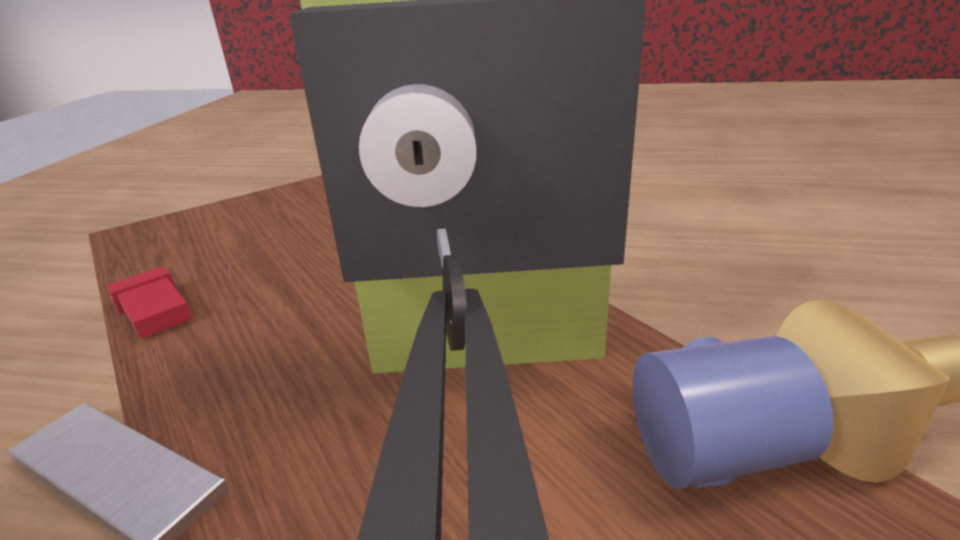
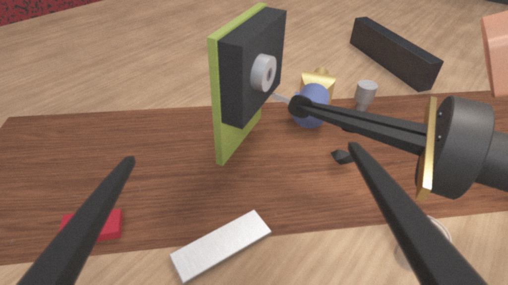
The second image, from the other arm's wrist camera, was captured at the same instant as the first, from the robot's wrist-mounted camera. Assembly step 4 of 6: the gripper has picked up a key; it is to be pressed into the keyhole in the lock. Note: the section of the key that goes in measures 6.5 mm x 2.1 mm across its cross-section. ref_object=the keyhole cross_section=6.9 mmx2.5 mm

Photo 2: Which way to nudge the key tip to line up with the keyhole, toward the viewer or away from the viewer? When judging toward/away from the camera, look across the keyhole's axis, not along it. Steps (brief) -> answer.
Photo 2: tip at (271, 94), keyhole at (269, 74)
Photo 1: tip at (440, 231), keyhole at (418, 152)
Let g be the gap along the axis, d the offset away from photo 2's camera, and s the offset downward in photo 2
s ≈ 17.5 mm
In photo 2 it looks 6.5 mm out along the axis: 0.95 g + 0.32 d - 0.01 s = 6.5
In photo 1 it looks 10.9 mm across the axis (right is positive): 0.96 d - 0.27 s = 10.9
Solving: g = 1.5 mm, d = 16.3 mm
So: Toward
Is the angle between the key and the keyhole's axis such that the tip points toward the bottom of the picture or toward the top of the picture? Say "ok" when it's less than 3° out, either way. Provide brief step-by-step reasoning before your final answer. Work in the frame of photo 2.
Tip at (271, 94)
20 mm back along its center line: (290, 102)
If it were straight, that would be at (291, 100)
The difference has a component of 2.5 px toward the bottom of the picture
At about 1.08 px/mm, that's 2.5 / 1.08 = 2.3 mm
Its rear end leans asin(2.3 / 20) = 7° that way, so its tip points toward the top of the picture
So: Up
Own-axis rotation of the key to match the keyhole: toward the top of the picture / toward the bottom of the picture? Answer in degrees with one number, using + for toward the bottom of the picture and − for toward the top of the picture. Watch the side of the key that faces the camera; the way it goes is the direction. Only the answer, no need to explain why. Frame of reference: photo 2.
6
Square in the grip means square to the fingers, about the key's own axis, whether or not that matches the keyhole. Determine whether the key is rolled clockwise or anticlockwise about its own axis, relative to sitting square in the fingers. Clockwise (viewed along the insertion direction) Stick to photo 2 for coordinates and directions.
Clockwise
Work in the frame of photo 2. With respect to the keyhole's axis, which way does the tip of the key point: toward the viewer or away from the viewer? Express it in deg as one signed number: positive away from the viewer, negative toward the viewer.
-13
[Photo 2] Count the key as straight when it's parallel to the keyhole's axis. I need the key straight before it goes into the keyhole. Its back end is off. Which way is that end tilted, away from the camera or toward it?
Away from the camera.
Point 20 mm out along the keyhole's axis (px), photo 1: (412, 178)
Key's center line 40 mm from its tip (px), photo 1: (459, 333)
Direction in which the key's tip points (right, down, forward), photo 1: [-0.17, -0.66, 0.74]
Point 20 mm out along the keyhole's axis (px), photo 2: (290, 79)
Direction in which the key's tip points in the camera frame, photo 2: [-0.92, -0.38, 0.08]
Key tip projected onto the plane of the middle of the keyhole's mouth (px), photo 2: (269, 94)
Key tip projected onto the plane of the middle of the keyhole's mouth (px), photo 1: (440, 229)
